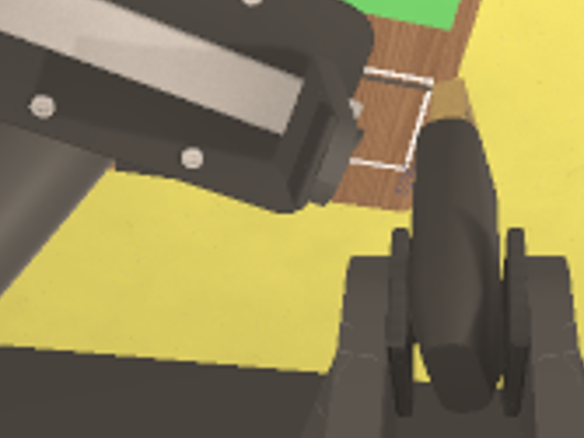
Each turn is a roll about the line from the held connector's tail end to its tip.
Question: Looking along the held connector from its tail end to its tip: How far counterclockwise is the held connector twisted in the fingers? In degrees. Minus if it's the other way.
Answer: 14

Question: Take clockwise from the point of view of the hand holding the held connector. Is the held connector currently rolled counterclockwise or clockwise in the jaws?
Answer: Counterclockwise

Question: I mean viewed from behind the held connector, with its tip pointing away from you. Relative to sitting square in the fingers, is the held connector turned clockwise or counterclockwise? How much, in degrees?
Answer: Counterclockwise, 14°

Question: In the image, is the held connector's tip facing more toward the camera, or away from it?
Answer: Away
